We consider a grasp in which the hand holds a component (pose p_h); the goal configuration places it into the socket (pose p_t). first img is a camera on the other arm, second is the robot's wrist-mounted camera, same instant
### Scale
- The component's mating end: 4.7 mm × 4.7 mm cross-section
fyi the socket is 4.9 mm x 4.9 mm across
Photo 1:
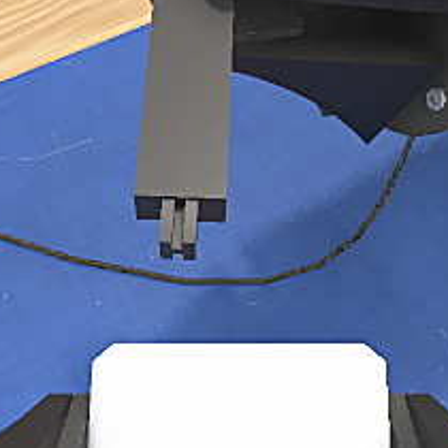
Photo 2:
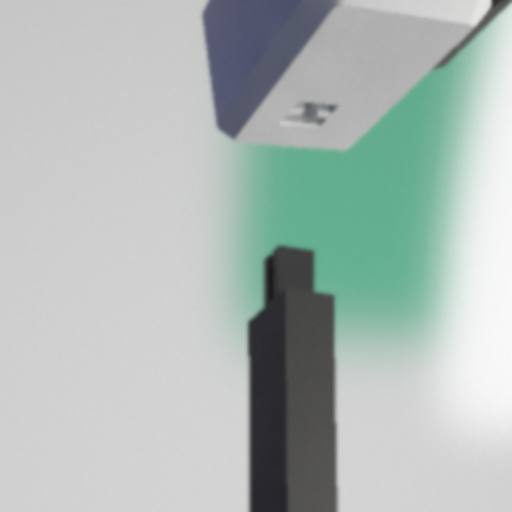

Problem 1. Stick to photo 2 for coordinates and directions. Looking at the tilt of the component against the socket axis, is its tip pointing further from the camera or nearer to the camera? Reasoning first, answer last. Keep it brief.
Tip at (288, 254)
20 mm back along its center line: (290, 419)
If it were straight, that would be at (310, 419)
The difference has a component of 2.0 px nearer to the camera
At about 1.1 px/mm, that's 2.0 / 1.1 = 1.8 mm
Its back end leans asin(1.8 / 20) = 5° that way, so its tip points further from the camera
Final answer: Further

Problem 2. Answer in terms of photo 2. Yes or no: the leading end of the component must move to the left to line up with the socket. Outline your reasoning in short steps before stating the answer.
Tip at (288, 254), socket at (309, 114)
Gap along the axis ≈ 16.4 mm
Pushed straight in, it lands at (270, 120)
Its miss has a component of 38.8 px to the left
Scale that way ≈ 8.36 px/mm
Offset = 38.8 / 8.36 = 4.6 mm
Final answer: No

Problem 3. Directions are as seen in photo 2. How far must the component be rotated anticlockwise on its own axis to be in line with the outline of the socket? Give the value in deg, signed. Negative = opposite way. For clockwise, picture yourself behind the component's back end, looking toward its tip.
-2

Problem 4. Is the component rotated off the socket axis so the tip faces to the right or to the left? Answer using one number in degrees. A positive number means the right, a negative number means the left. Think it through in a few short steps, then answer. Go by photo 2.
Tip at (288, 254)
20 mm back along its center line: (290, 419)
If it were straight, that would be at (310, 419)
The difference has a component of 19.5 px to the left
At about 8.48 px/mm, that's 19.5 / 8.48 = 2.3 mm
Its back end leans asin(2.3 / 20) = 7° that way, so its tip points to the right
Final answer: +7
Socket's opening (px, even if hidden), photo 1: (188, 364)
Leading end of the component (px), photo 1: (177, 251)
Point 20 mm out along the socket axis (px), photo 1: (191, 213)
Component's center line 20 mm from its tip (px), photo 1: (185, 130)
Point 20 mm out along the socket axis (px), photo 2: (331, 279)
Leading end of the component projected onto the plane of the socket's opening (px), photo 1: (174, 373)
